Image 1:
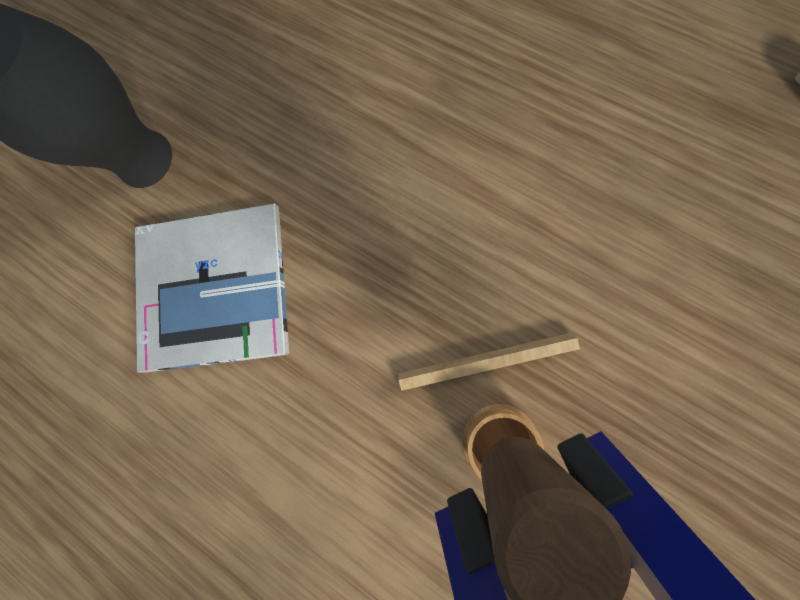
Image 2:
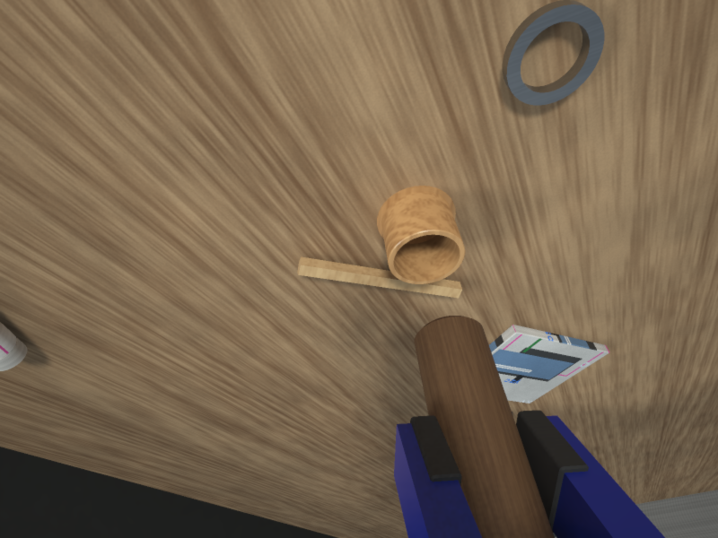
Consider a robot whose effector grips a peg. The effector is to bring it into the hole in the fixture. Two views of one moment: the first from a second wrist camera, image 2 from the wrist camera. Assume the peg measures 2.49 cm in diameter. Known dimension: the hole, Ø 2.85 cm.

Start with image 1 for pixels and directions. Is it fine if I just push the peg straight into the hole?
Yes. It's lined up and straight, so guide it straight in.
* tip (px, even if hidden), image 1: [516, 472]
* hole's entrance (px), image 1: [505, 451]
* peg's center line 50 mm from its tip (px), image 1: [539, 515]
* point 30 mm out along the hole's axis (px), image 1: [512, 464]
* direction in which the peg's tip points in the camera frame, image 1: [0.14, 0.15, 0.98]
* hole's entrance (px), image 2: [426, 259]
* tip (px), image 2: [447, 332]
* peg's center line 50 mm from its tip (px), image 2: [487, 482]
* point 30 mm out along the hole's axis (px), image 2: [441, 316]
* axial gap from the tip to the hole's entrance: 38 mm
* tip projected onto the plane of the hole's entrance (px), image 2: [427, 257]
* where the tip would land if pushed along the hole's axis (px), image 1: [506, 453]
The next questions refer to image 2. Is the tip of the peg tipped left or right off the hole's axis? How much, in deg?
0°
